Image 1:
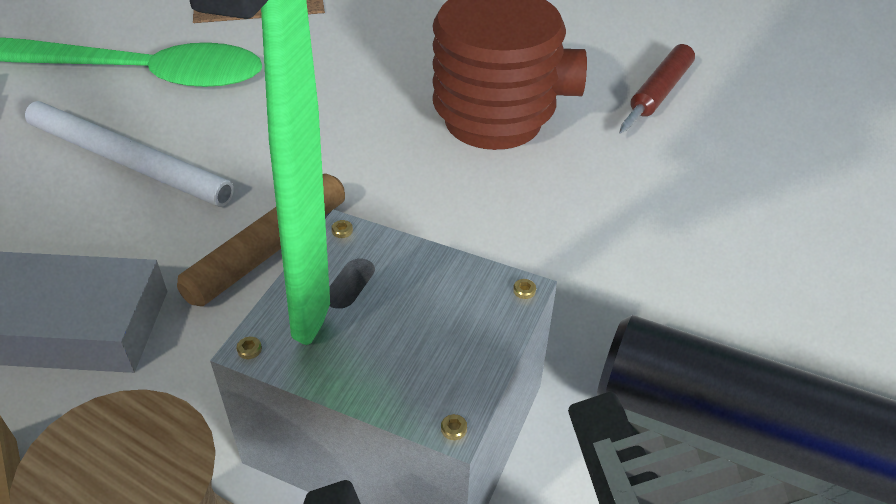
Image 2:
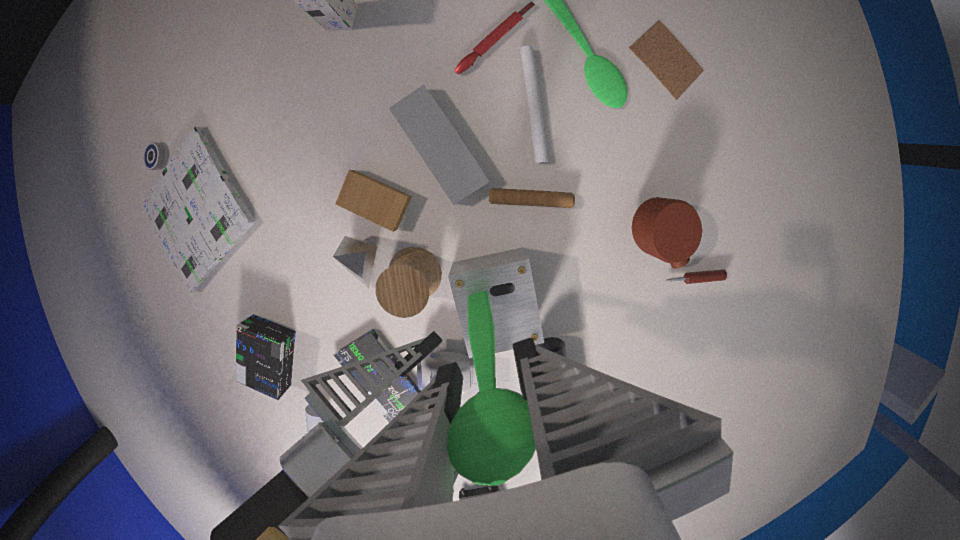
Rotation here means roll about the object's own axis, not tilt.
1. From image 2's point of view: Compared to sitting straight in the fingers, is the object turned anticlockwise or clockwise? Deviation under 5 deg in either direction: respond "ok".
ok

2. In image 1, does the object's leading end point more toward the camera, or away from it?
Away
